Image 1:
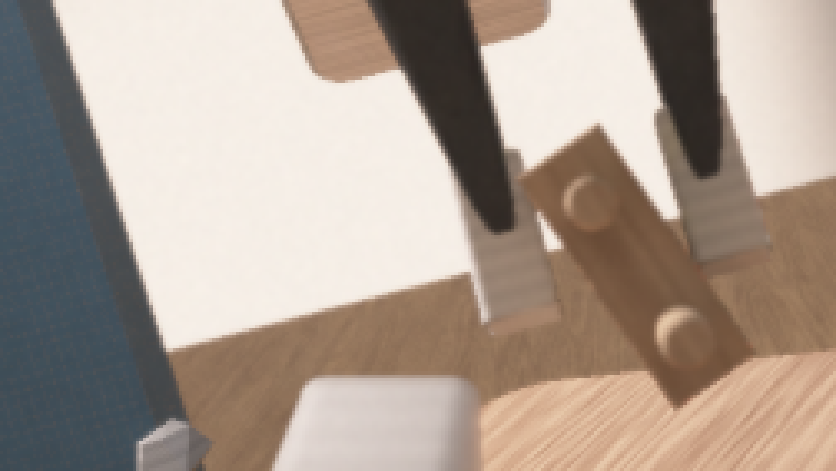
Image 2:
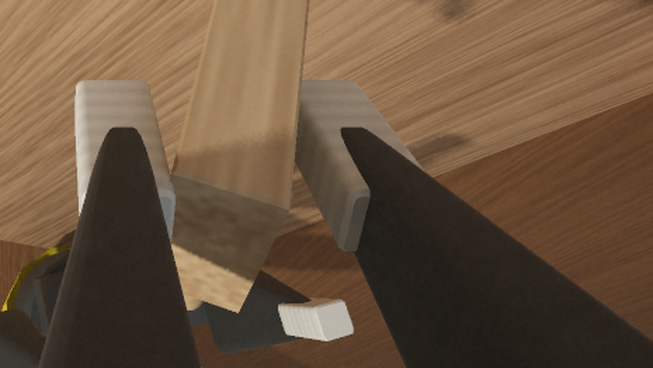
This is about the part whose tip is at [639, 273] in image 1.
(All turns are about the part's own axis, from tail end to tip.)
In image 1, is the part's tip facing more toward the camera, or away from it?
toward
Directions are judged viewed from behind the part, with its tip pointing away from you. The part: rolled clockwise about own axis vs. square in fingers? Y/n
yes
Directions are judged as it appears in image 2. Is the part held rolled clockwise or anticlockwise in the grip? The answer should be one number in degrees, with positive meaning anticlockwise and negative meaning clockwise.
-19
